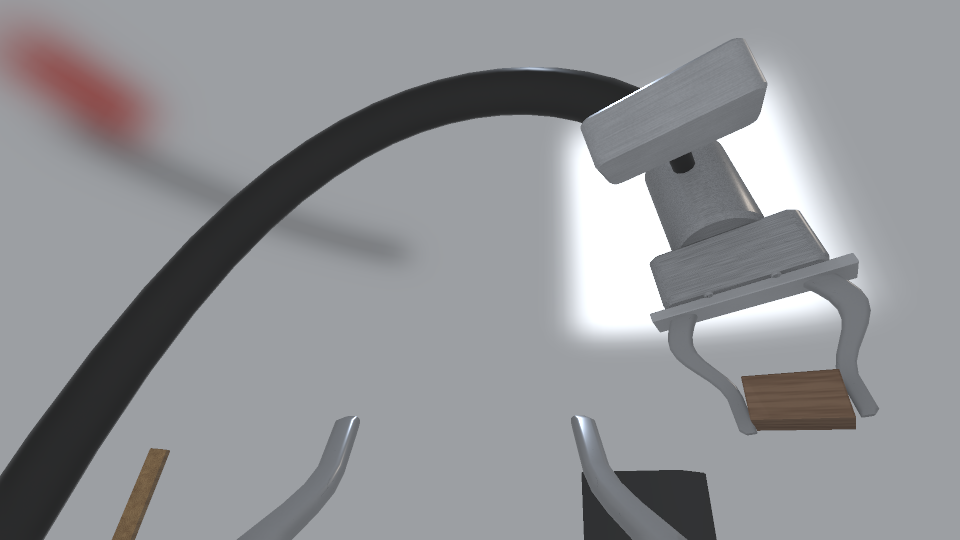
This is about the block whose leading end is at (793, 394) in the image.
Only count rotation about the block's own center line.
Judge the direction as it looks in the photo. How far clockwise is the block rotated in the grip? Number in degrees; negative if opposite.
9
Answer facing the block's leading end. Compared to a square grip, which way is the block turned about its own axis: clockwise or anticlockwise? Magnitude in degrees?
9° clockwise
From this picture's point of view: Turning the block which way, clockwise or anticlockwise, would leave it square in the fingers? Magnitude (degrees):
9° anticlockwise
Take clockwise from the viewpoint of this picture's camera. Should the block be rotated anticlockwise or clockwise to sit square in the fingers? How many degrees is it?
9° anticlockwise
